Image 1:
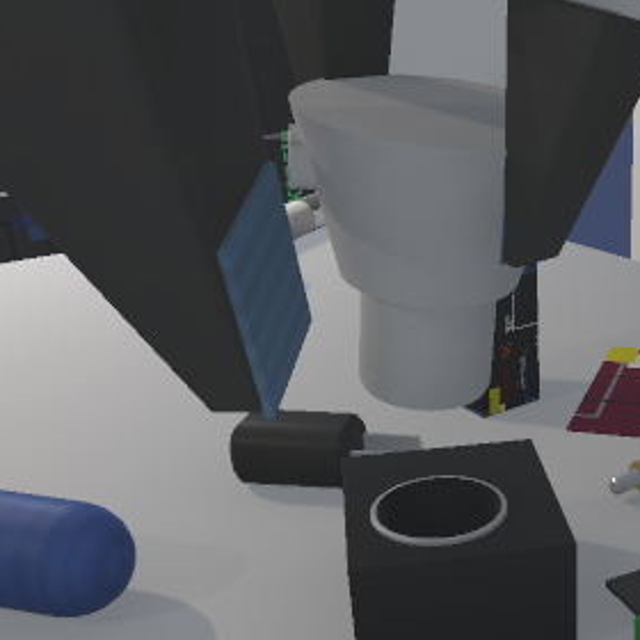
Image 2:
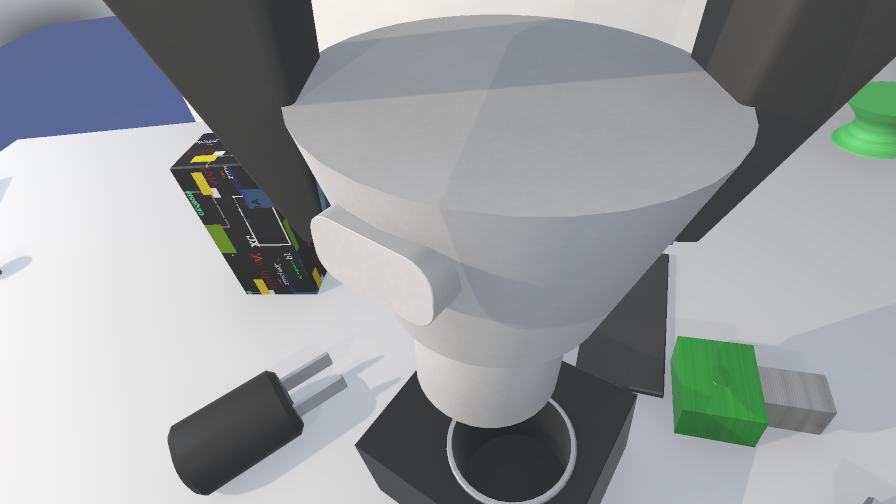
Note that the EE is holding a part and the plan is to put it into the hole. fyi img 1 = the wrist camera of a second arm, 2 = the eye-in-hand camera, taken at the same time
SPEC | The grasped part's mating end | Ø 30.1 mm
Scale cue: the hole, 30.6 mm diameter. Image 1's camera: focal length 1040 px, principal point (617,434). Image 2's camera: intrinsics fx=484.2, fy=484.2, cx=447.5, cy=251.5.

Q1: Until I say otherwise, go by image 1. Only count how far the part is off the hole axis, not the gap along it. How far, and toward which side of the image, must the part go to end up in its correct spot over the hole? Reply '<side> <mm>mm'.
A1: right 1mm
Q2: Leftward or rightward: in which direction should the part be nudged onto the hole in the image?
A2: Rightward
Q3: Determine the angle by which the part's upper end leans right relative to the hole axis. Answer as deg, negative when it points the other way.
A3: 6
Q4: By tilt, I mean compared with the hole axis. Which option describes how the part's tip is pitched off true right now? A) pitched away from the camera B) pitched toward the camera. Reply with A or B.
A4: A
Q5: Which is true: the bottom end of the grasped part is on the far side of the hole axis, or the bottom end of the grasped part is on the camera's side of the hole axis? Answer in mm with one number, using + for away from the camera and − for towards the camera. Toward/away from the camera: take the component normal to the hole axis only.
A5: 3
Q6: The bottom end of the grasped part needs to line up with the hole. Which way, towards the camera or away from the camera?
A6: towards
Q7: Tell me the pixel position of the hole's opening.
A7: (439,506)
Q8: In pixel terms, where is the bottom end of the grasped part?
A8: (425,380)
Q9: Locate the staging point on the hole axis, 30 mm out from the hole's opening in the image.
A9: (431,393)
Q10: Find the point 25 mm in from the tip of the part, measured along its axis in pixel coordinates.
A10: (429,281)
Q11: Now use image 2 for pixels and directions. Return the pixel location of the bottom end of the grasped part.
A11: (486,366)
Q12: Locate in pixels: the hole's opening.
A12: (510,439)
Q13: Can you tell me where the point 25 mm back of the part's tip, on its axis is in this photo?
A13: (493,285)
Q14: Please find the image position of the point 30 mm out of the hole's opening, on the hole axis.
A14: (502,374)
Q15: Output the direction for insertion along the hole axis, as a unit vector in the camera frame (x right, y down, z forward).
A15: [0.14, 0.73, 0.67]
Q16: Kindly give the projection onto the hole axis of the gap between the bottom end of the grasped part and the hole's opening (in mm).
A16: 32
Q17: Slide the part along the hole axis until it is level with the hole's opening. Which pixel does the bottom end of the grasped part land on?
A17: (496,436)
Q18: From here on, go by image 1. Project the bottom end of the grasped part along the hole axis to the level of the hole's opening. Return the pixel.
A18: (433,500)
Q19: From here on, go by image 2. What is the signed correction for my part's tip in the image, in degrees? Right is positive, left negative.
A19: 8°
